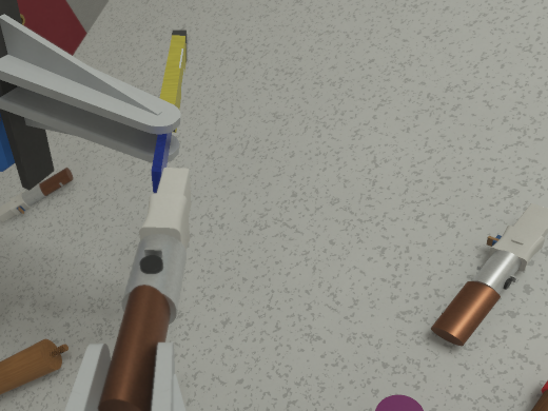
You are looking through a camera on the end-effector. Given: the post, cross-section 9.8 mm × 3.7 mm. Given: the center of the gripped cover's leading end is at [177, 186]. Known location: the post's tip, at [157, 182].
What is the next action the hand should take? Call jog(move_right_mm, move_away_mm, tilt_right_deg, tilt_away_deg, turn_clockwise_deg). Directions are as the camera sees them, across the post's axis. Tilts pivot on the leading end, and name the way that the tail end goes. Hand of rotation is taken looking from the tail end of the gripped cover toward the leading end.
jog(-7.7, 8.9, 4, 2, 2)
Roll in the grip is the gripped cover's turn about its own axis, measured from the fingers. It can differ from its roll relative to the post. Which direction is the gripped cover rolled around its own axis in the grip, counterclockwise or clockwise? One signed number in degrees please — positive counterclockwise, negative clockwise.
+2
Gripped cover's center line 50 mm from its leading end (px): [154, 286]
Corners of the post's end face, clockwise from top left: [151, 171], [161, 171], [162, 193], [153, 193]
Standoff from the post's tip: 12 mm
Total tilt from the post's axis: 4°
